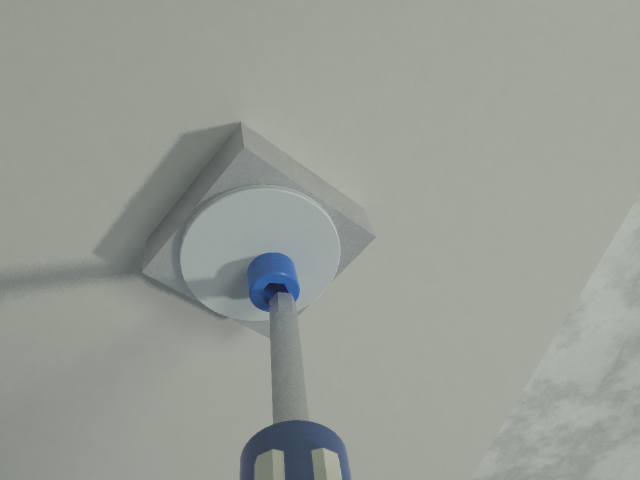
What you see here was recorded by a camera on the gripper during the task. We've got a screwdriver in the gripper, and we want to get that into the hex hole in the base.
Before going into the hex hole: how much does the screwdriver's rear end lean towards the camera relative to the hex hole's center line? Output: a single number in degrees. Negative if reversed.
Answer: 8

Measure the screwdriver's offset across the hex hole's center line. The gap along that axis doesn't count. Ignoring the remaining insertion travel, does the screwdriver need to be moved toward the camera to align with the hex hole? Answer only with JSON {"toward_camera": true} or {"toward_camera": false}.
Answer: {"toward_camera": true}

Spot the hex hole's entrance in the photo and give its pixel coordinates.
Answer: (274, 293)

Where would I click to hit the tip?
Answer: (282, 301)

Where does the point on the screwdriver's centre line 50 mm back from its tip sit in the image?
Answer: (292, 438)

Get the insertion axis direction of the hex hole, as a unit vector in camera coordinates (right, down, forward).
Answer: [-0.15, -0.55, 0.83]

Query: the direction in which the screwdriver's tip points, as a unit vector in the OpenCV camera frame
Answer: [-0.08, -0.43, 0.90]

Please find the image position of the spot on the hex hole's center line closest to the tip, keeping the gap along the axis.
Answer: (275, 300)

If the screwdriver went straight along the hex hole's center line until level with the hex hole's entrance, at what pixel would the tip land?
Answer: (281, 295)

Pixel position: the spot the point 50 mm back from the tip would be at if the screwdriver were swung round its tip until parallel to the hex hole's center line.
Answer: (310, 461)

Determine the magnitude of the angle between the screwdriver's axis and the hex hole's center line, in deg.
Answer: 9°
